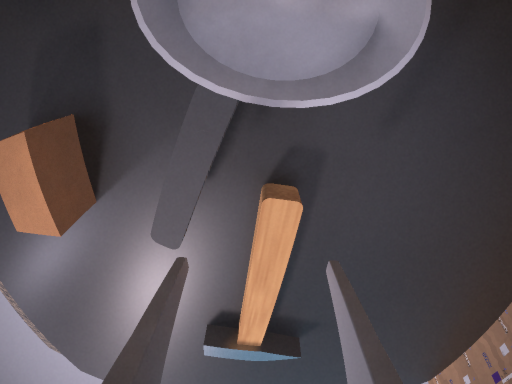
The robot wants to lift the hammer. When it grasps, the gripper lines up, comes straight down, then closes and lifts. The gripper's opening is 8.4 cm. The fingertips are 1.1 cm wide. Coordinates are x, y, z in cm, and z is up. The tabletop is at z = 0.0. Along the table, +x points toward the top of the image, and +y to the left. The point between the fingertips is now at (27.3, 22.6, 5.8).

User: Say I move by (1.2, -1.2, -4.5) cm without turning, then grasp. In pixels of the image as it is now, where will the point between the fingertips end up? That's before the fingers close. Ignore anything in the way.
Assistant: (274, 209)

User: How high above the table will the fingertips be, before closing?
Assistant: 1.3 cm

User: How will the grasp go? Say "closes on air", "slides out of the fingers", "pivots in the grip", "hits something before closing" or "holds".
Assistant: pivots in the grip
